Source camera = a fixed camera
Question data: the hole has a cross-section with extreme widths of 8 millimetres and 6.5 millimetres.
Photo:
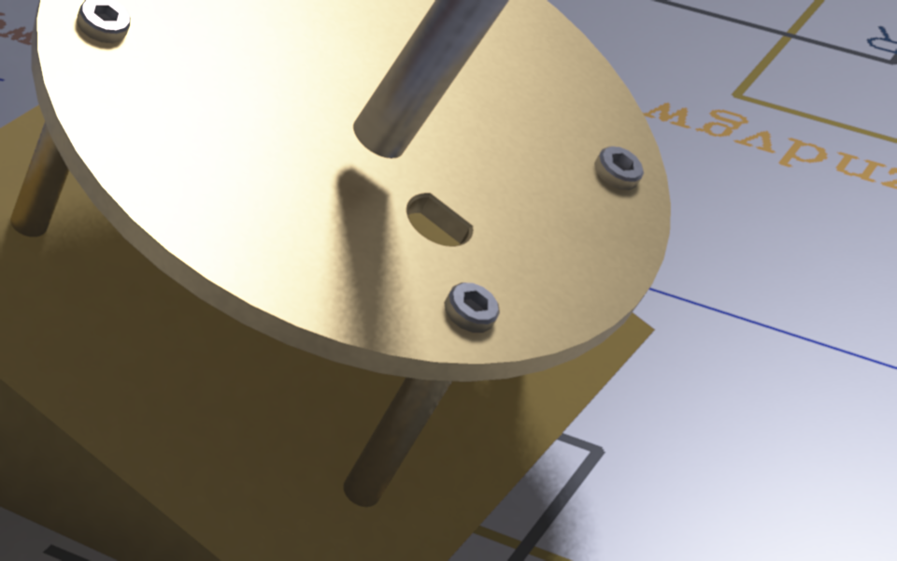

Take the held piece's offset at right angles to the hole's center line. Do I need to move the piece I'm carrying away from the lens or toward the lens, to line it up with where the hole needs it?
I need to move it toward the lens.
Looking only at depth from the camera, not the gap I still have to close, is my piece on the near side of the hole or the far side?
It's on the far side.
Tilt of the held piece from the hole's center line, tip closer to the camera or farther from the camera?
Closer
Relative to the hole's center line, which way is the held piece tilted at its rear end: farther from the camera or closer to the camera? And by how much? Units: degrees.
7° farther
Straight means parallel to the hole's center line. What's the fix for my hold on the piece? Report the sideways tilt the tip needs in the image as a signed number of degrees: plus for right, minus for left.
6°
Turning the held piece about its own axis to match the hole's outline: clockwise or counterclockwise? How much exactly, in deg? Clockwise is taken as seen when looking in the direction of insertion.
0°
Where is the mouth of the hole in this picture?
(439, 219)
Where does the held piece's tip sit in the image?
(377, 138)
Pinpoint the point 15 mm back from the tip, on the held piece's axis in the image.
(439, 47)
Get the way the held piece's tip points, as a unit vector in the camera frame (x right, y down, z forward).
[-0.50, 0.67, 0.55]
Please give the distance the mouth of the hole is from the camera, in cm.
24.9 cm
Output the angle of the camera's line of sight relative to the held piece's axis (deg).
58
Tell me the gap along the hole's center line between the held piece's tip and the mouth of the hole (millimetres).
4.2
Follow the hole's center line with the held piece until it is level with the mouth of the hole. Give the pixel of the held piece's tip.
(365, 163)
